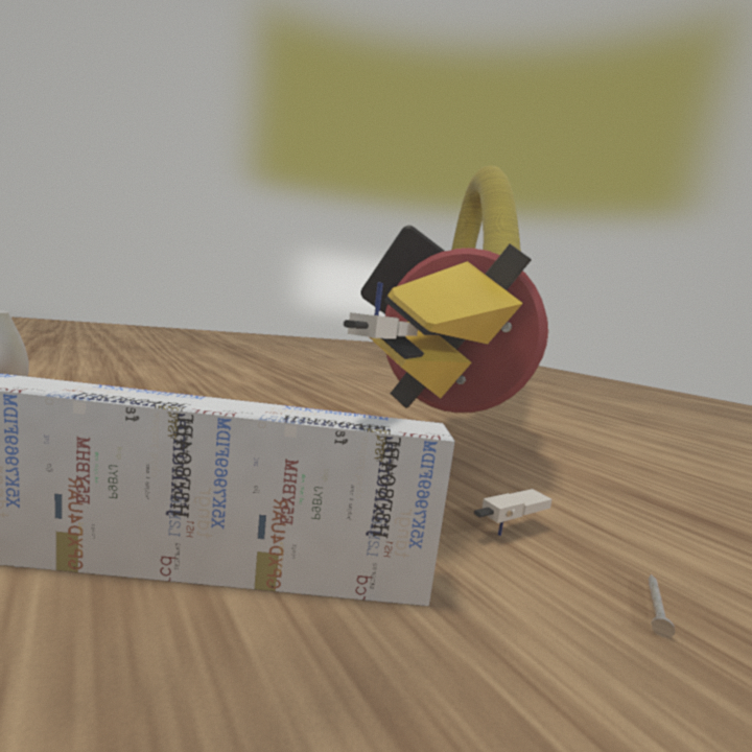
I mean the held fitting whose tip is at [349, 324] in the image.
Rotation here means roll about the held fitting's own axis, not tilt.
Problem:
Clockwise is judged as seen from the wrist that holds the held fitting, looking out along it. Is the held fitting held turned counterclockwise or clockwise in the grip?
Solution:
clockwise
